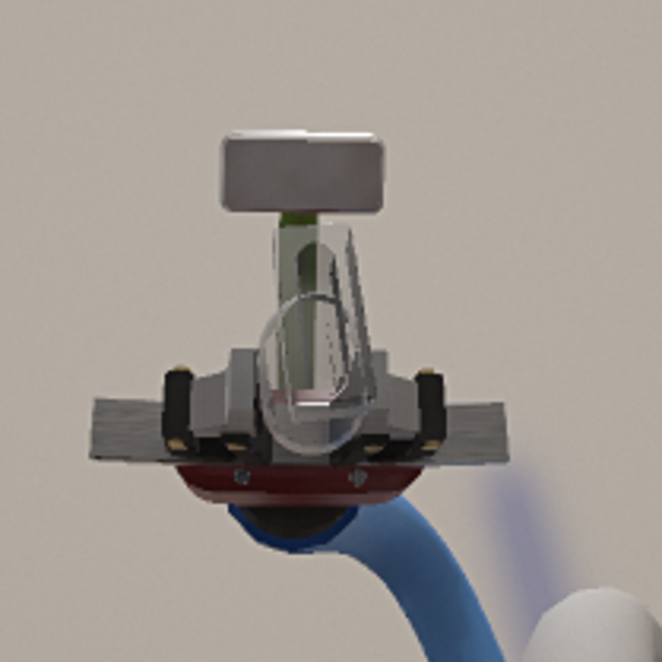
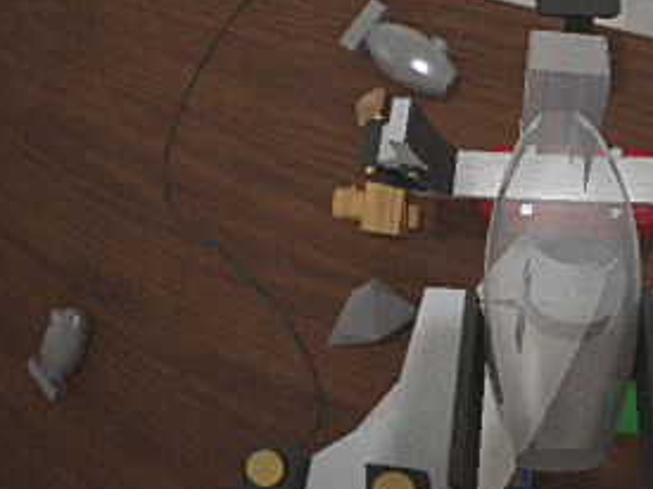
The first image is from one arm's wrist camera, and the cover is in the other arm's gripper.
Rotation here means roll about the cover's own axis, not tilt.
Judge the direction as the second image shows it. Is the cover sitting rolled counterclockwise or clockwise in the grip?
clockwise
